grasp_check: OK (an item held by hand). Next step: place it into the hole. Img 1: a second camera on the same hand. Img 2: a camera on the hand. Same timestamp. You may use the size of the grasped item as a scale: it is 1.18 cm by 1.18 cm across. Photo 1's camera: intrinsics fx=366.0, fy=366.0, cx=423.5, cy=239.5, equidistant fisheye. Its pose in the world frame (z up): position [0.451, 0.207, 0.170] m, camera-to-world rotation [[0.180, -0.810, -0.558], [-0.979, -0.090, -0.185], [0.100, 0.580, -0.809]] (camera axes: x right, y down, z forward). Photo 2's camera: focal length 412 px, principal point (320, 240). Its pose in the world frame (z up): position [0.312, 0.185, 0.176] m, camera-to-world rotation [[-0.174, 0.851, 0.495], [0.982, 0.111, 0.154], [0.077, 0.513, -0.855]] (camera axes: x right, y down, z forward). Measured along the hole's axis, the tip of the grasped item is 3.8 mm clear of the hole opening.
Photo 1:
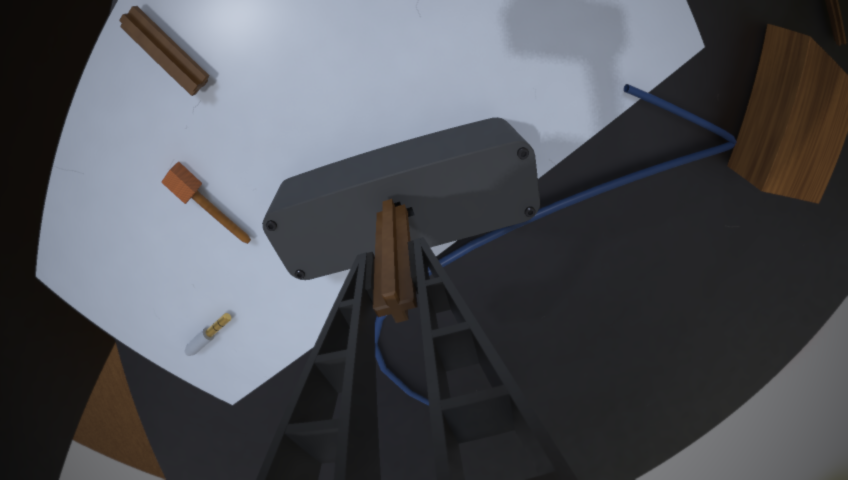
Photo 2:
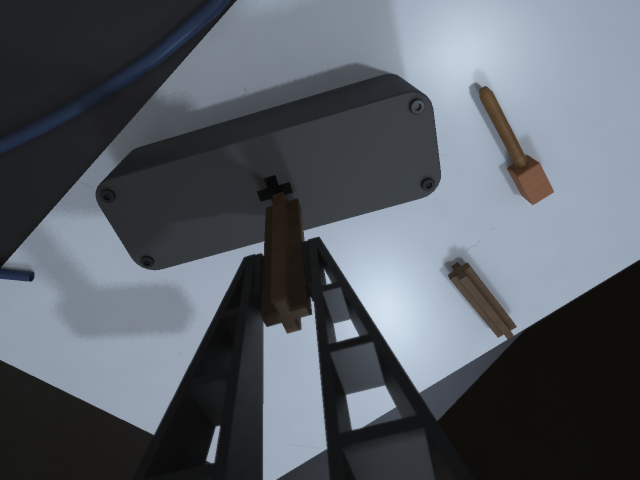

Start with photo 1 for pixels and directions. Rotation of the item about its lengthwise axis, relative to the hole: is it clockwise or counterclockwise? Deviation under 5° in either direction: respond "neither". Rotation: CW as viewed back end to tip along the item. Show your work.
Across its tip, its midline runs from (379, 215) to (404, 207)
Matched to the hole, that would run from (379, 215) to (404, 208)
So it's rolled about 1° counterclockwise
Answer: neither
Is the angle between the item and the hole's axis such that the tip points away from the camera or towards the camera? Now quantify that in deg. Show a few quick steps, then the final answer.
If it were straight, the item would be seen about 31° from end-on
It's seen about 29° from end-on
Its back end leans 31 - 29 = 2° towards the camera, so its tip points away from the camera
Answer: 2° away
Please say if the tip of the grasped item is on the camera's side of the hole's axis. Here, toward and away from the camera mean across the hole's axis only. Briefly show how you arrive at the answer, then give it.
Photo 1: tip at (392, 211), hole at (399, 214)
Photo 2: tip at (283, 206), hole at (274, 192)
Let g be the gap along the axis, d the offset away from photo 1's camera, and s the offset to the right in photo 1
s ≈ -2.8 mm
In photo 1 it looks -1.5 mm out along the axis: 0.52 g + 0.85 d + 0.01 s = -1.5
In photo 2 it looks 5.0 mm out along the axis: 0.41 g - 0.91 d + 0.11 s = 5.0
Solving: g = 3.9 mm, d = -4.1 mm
Answer: Yes
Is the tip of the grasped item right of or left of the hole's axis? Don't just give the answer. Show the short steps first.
Tip at (392, 211), hole at (399, 214)
Gap along the axis ≈ 3.8 mm
Pushed straight in, it lands at (391, 206)
Its miss has a component of 6.7 px left
Scale that way ≈ 2.41 px/mm
Offset = 6.7 / 2.41 = 2.8 mm
Answer: Left
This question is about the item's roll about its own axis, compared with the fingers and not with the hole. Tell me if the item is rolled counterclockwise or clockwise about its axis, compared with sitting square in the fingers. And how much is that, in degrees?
1° counterclockwise
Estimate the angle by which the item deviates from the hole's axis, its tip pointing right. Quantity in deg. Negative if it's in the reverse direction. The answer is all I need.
1
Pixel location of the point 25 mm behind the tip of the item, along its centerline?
(393, 246)
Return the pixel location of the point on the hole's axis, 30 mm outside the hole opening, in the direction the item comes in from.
(402, 259)
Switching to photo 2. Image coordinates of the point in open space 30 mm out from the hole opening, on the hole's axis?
(273, 234)
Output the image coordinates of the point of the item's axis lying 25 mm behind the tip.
(284, 246)
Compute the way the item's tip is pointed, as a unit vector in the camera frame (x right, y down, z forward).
[-0.09, -0.55, 0.83]
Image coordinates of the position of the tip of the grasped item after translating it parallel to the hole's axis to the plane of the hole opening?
(283, 201)
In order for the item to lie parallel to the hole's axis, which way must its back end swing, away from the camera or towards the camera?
Towards
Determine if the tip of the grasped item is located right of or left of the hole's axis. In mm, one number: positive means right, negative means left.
3.1
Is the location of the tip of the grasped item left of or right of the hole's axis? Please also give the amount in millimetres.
3.1 mm right
